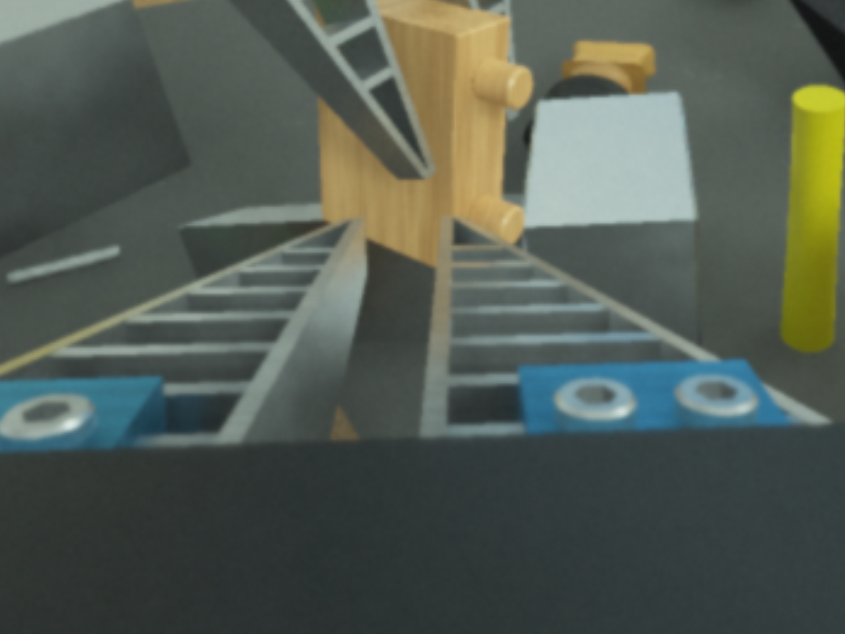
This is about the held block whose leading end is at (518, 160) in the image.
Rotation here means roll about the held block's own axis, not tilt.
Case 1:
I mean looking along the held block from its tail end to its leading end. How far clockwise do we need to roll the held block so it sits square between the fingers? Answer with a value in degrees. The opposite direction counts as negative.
13
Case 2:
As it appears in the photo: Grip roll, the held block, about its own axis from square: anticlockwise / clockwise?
Clockwise
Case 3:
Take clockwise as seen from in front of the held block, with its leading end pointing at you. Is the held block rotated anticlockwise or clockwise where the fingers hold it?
Clockwise
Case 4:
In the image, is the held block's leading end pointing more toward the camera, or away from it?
Toward
